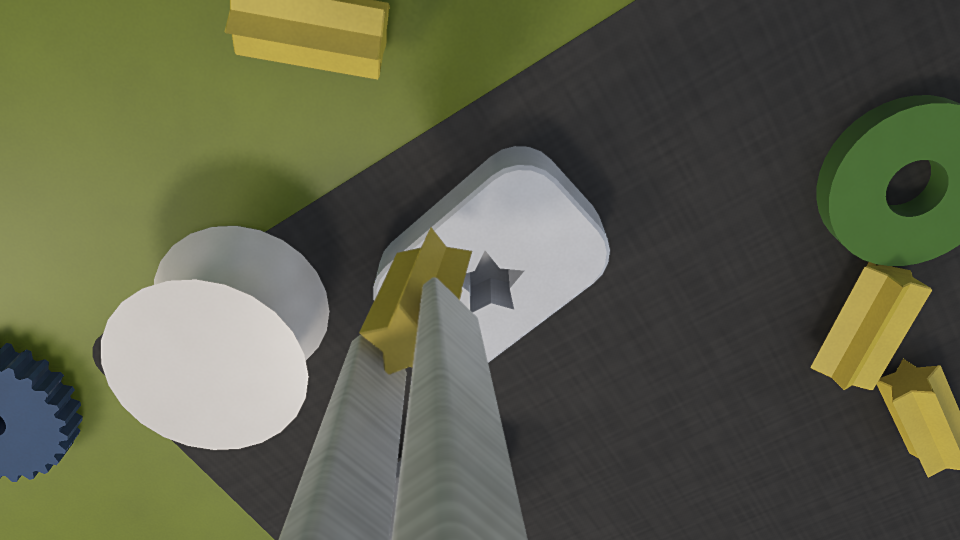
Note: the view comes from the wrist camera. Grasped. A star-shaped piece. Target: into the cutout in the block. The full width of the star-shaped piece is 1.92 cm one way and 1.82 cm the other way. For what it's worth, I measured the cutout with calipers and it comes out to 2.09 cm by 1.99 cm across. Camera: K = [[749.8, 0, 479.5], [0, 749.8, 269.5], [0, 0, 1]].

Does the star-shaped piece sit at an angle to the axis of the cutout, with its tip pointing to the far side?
no
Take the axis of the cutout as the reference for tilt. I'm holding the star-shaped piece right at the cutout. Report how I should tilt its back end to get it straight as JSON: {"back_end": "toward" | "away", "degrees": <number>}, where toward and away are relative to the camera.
{"back_end": "toward", "degrees": 2}
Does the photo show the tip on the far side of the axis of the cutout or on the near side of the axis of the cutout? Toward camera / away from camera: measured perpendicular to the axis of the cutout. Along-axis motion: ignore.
near side
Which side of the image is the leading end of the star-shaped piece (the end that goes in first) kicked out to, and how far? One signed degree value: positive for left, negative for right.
-7°
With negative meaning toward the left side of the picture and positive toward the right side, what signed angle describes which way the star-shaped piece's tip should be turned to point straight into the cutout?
-7°
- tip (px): [436, 262]
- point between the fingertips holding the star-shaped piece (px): [414, 326]
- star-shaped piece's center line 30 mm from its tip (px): [412, 327]
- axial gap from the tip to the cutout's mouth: 18.9 mm
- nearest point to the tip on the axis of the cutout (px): [489, 319]
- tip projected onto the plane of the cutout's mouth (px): [439, 231]
